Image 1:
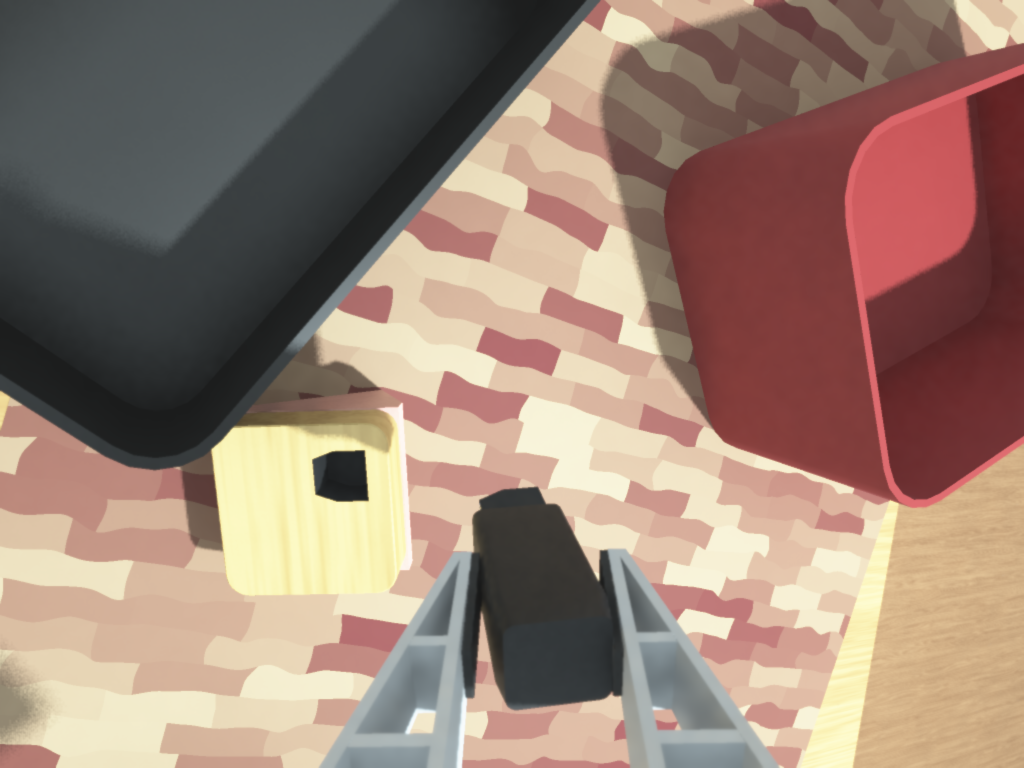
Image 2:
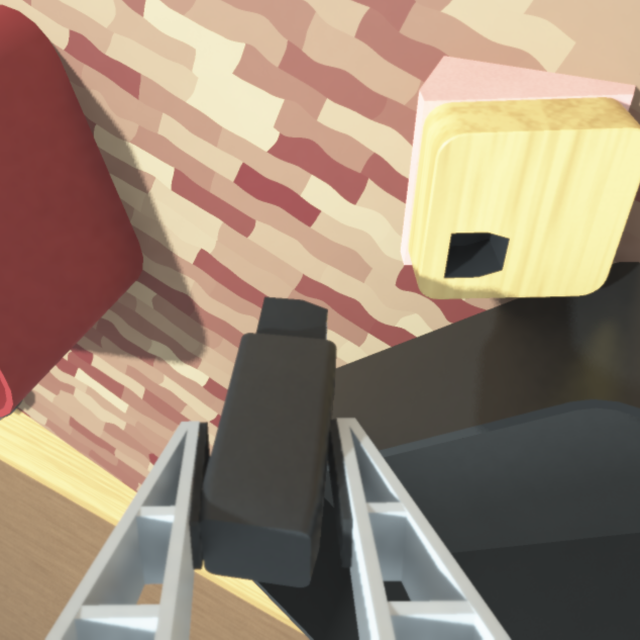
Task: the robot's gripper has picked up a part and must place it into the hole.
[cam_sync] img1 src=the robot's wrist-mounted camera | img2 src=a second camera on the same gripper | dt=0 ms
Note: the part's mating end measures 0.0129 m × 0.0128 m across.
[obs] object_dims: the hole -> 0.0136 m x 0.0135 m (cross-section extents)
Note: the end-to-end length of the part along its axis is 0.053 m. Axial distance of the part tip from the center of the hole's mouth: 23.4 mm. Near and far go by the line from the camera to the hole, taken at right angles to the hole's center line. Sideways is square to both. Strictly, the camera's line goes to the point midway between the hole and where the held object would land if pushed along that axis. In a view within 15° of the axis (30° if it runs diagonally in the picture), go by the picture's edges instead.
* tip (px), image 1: (509, 515)
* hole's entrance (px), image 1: (340, 476)
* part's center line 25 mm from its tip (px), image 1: (527, 571)
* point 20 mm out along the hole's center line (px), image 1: (317, 505)
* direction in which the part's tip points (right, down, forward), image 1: [-0.14, -0.24, 0.96]
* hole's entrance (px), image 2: (476, 255)
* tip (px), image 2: (296, 322)
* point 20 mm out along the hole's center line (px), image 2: (500, 314)
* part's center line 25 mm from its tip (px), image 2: (280, 412)
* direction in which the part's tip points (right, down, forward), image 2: [0.18, -0.57, 0.80]
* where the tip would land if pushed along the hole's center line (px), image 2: (290, 253)
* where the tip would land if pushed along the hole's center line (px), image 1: (512, 480)
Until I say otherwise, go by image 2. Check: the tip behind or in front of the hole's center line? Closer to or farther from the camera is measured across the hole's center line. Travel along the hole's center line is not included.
in front
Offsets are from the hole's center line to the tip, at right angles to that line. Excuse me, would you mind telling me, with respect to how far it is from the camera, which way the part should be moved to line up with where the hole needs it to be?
Farther from the camera
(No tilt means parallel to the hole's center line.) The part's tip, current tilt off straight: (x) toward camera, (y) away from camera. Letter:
y
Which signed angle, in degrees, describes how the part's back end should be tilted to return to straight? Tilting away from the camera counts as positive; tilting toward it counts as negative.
+5°
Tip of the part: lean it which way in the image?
Left
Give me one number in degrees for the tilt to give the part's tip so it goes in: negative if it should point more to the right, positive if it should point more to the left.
+8°
